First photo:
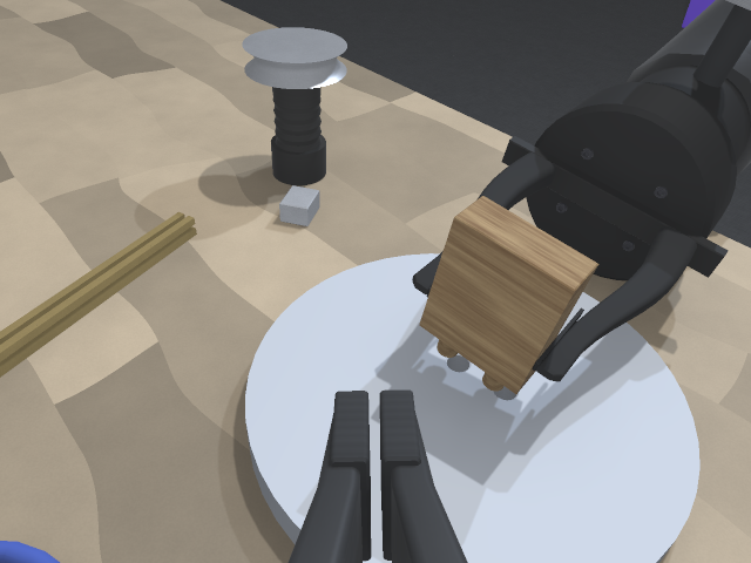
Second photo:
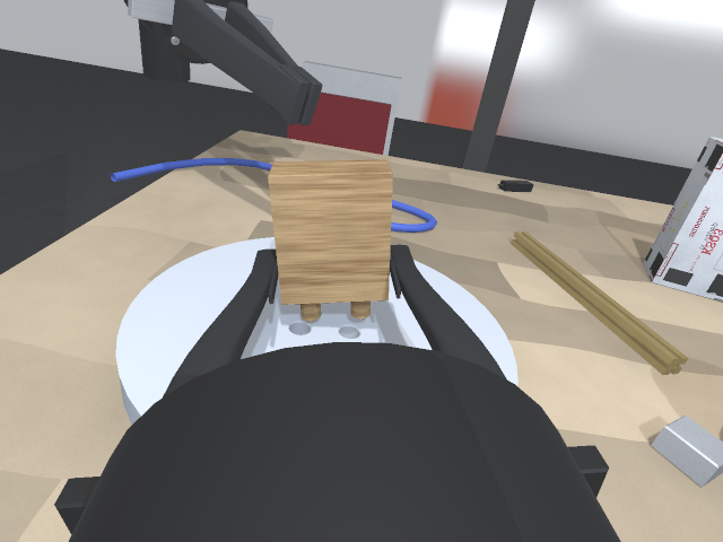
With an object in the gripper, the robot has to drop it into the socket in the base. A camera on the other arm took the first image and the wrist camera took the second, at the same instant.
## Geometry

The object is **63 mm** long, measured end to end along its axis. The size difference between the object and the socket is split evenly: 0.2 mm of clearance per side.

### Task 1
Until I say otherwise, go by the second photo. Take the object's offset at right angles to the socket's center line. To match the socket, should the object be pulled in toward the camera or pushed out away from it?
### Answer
Pulled in
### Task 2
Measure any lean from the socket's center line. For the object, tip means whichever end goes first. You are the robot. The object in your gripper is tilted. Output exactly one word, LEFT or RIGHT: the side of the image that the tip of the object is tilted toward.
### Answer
RIGHT
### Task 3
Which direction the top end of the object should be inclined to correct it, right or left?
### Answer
It should be inclined to the right.
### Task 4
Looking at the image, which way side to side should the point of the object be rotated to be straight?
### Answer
Left
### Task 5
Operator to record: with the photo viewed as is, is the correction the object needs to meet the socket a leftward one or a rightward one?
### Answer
Leftward
